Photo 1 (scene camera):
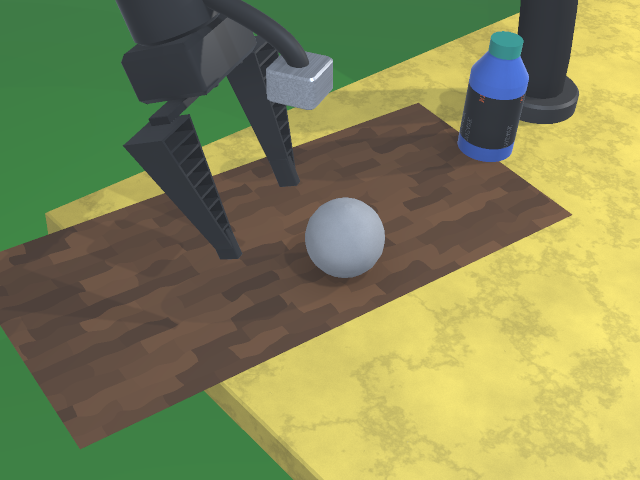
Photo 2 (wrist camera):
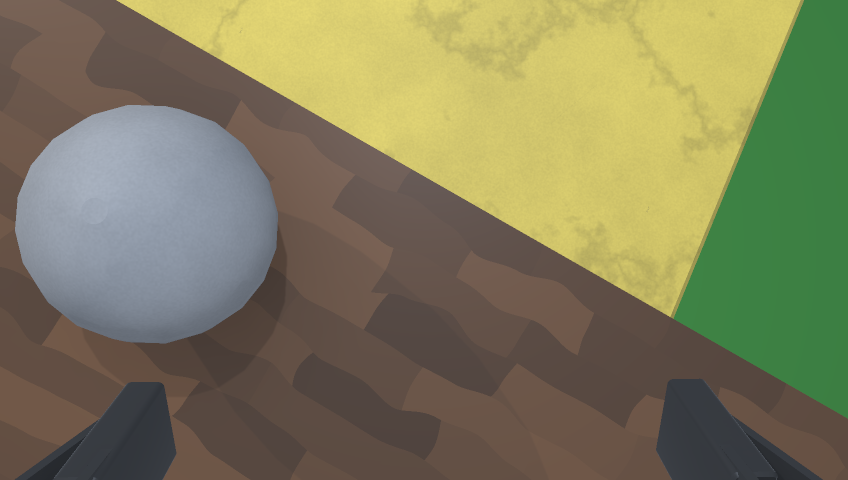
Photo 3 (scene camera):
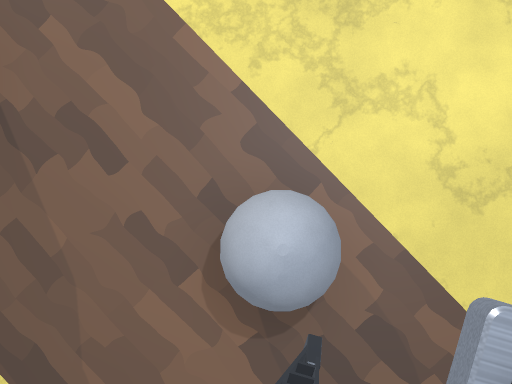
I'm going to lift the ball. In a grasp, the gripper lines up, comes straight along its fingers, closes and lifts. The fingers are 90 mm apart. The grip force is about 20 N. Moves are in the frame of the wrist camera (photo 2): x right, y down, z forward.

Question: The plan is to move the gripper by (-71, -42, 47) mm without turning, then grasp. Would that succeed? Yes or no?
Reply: Yes

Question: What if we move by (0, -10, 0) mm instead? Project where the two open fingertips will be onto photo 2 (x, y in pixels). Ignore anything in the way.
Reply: (171, 366) and (660, 364)

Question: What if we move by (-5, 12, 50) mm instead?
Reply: (232, 407) and (570, 405)

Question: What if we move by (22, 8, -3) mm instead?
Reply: (287, 468) and (790, 464)
